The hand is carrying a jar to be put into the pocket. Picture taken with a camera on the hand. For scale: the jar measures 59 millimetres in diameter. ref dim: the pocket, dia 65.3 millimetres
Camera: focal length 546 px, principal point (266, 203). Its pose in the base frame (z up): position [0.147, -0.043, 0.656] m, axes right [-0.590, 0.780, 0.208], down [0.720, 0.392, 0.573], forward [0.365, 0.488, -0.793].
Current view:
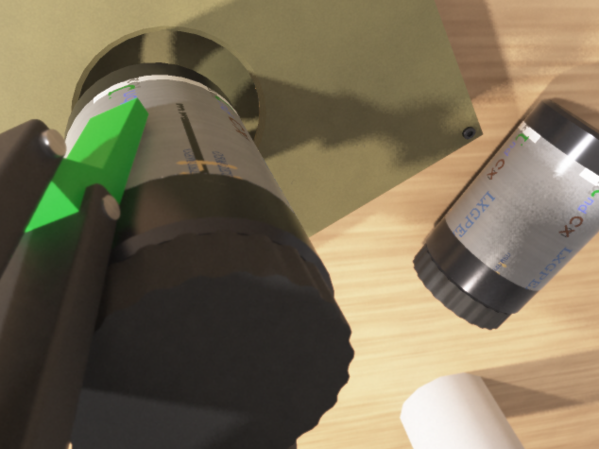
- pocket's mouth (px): (172, 122)
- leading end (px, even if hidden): (156, 145)
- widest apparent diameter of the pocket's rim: 183 px
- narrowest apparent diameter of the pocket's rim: 164 px
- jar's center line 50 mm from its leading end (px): (175, 227)
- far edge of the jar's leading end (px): (165, 212)
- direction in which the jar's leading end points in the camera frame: [-0.27, -0.52, 0.81]
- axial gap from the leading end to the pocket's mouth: 13 mm
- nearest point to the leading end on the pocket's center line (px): (175, 139)
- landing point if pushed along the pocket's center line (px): (154, 127)
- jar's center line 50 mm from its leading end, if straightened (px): (165, 236)

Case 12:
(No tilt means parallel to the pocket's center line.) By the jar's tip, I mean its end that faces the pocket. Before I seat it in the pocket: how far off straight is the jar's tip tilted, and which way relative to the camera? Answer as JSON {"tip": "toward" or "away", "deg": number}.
{"tip": "away", "deg": 3}

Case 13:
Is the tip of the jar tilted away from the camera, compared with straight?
Yes

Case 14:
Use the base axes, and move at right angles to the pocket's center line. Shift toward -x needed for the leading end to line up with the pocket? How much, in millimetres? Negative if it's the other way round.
5

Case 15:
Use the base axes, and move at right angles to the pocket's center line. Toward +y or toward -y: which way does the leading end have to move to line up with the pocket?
+y

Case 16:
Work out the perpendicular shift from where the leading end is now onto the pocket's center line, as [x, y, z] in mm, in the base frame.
[-5.1, 4.4, 0.0]

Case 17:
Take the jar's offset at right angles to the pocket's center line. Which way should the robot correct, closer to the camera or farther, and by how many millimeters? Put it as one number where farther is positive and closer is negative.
-1 mm

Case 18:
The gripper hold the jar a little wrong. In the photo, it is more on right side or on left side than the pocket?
Left side

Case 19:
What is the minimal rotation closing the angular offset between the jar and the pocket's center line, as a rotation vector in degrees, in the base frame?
[1, 4, 0]

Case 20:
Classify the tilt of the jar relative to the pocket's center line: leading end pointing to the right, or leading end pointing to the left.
left
